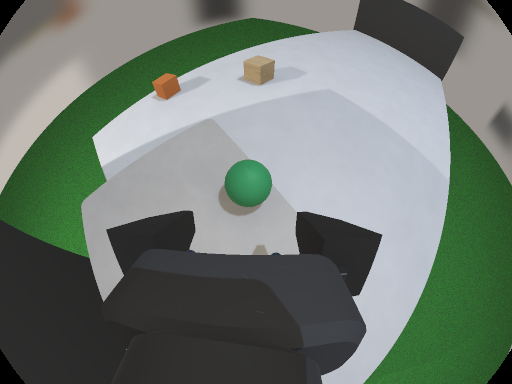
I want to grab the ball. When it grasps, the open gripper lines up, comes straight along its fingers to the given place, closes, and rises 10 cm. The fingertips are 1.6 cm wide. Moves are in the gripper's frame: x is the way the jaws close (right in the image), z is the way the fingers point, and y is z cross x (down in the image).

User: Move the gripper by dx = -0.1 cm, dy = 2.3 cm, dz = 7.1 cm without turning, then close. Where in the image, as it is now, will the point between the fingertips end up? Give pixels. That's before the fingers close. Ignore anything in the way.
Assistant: (248, 212)

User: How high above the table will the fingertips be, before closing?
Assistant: 0.7 cm

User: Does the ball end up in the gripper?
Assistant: No
